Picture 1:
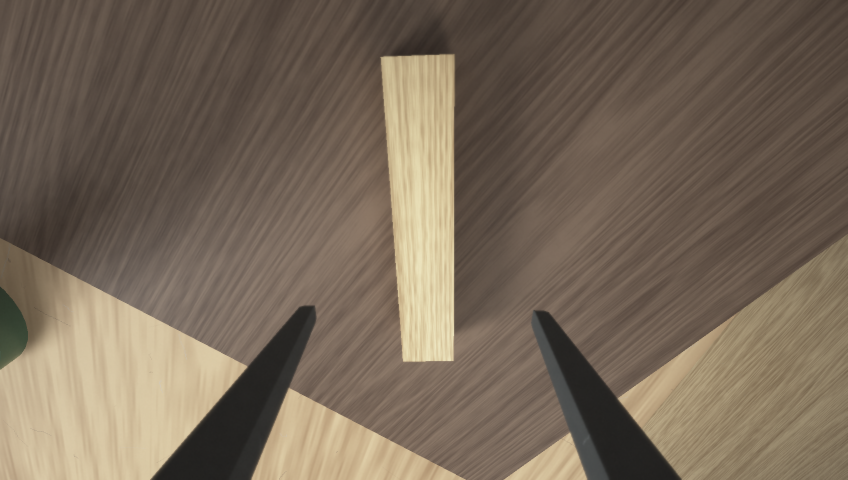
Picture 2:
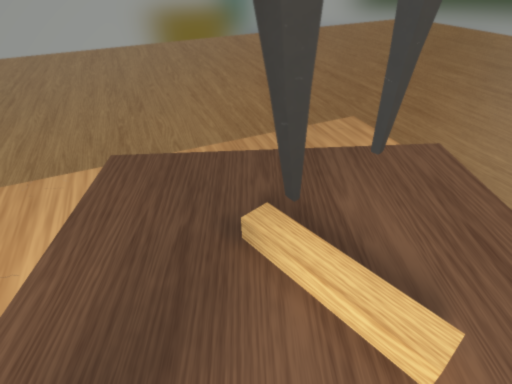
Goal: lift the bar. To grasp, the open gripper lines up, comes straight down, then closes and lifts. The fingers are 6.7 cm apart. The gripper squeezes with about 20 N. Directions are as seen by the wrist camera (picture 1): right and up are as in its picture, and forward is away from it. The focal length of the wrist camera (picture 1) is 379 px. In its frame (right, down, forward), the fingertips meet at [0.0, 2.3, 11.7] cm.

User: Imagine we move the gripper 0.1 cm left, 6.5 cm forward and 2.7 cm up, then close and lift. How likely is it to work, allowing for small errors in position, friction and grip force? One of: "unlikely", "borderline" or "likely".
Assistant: borderline

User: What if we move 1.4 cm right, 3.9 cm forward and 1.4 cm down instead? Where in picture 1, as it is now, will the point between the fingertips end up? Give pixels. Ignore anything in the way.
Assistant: [458, 330]

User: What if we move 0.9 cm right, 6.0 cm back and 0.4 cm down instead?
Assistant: [483, 419]
